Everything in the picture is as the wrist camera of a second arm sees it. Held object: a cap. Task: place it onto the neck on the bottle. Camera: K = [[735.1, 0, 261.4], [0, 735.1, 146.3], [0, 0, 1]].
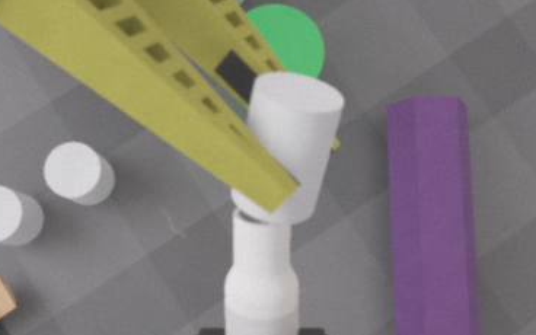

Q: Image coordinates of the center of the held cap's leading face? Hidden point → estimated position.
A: (272, 200)
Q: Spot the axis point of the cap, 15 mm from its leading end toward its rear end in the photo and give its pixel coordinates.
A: (289, 132)
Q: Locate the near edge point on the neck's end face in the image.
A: (261, 226)
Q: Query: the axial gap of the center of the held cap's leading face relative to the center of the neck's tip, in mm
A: 3.1
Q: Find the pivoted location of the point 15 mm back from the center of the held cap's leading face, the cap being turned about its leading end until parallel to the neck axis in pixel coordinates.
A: (272, 127)
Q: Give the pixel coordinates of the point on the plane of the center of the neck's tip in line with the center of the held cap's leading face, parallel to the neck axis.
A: (272, 215)
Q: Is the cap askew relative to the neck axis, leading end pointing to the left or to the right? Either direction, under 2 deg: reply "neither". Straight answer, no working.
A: left
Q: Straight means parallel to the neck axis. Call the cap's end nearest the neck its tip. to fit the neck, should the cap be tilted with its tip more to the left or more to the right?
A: right
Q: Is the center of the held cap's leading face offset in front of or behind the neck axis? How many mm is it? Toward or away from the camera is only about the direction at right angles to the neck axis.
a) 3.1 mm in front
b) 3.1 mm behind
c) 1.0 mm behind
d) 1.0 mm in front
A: d
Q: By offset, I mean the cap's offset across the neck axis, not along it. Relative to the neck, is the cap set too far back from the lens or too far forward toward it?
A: Too far forward toward the lens, 1.0 mm.
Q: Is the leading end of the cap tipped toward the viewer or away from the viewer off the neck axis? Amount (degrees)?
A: 6.0 deg away
